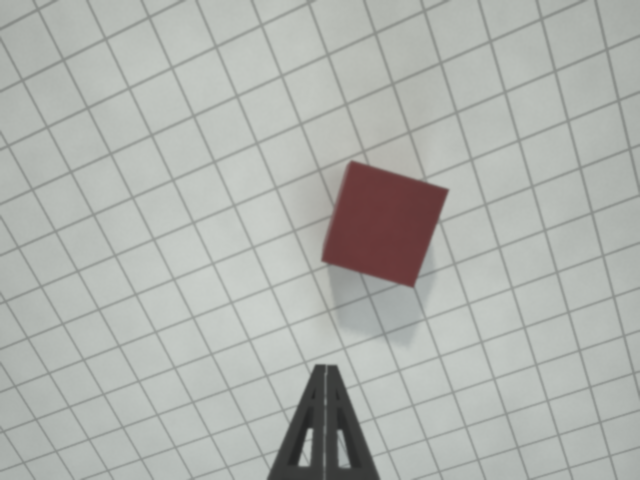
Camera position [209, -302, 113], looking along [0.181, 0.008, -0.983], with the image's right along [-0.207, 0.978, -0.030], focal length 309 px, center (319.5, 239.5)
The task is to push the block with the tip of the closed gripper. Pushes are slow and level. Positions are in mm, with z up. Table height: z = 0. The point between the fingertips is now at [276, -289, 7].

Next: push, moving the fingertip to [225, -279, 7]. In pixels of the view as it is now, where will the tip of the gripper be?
[383, 244]

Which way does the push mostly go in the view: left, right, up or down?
up

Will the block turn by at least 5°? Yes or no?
Yes
